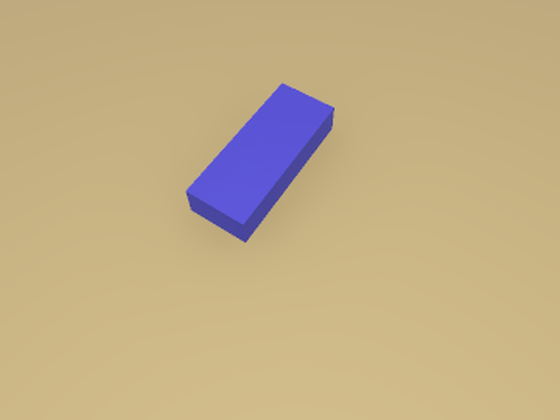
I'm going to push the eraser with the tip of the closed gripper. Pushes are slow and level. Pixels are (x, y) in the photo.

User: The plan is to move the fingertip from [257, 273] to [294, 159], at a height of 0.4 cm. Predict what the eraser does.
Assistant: It slides along with almost no turn.
